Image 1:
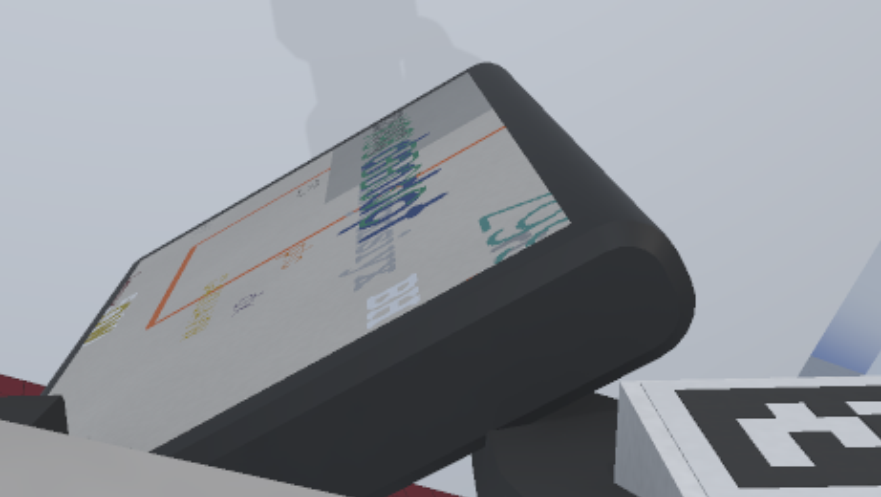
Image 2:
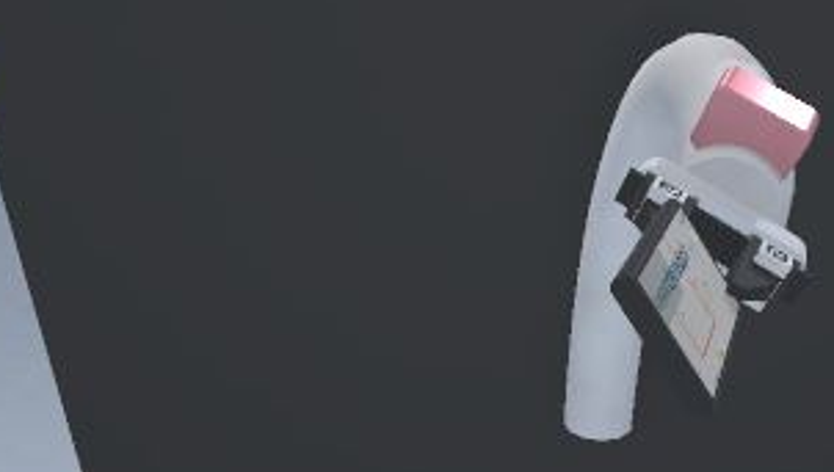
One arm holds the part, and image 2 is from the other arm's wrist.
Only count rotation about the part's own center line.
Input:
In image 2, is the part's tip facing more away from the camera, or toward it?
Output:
toward

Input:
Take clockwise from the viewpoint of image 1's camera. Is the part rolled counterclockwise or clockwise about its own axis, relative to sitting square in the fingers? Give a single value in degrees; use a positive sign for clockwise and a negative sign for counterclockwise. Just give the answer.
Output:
-28

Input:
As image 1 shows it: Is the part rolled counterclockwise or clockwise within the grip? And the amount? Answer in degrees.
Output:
counterclockwise, 28 deg

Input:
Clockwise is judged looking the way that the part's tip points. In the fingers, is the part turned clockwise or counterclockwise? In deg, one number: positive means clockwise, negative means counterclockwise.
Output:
-28

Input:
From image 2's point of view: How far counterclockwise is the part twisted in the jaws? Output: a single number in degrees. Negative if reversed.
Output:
-28
